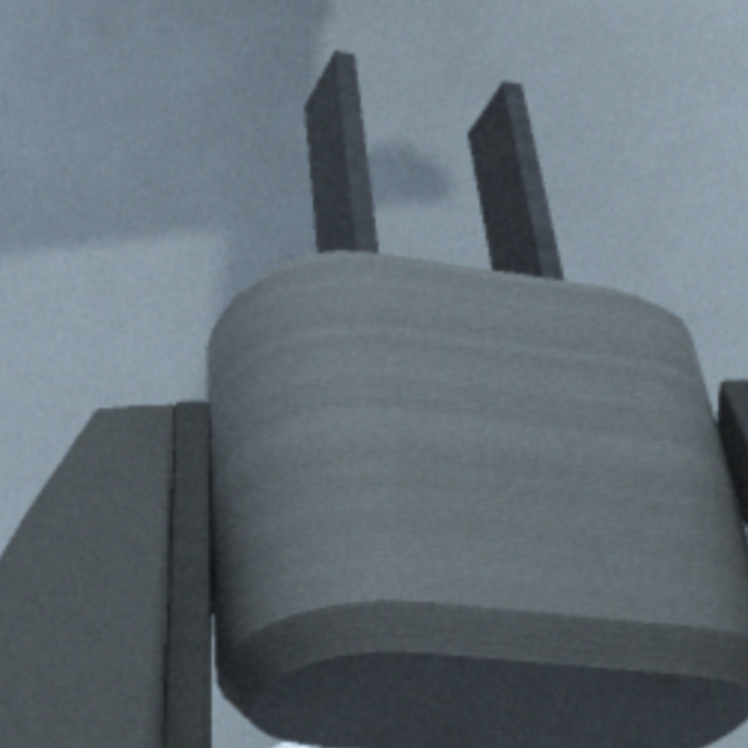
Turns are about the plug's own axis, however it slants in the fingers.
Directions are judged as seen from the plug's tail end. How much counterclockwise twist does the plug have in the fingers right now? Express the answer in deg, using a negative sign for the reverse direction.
-19
